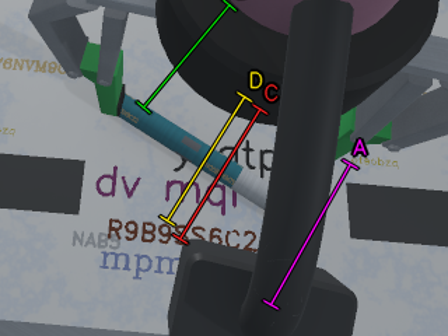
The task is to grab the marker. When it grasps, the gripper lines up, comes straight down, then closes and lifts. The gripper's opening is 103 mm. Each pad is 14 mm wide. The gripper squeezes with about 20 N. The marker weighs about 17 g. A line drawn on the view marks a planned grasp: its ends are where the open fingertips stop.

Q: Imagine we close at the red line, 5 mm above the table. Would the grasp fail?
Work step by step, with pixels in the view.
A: Open fingertips: [180, 239] and [260, 109]
Way in: clear.
The fingers overlap it by 11 mm from their tips.
Width at the pads: 15 mm
Once gripped, the pads press on it head-on.
Weight: about 17 g
Center of mass: [197, 152], 20 mm horizontally from the middle of where it's gripped
The pads can hold that.
Answer: No
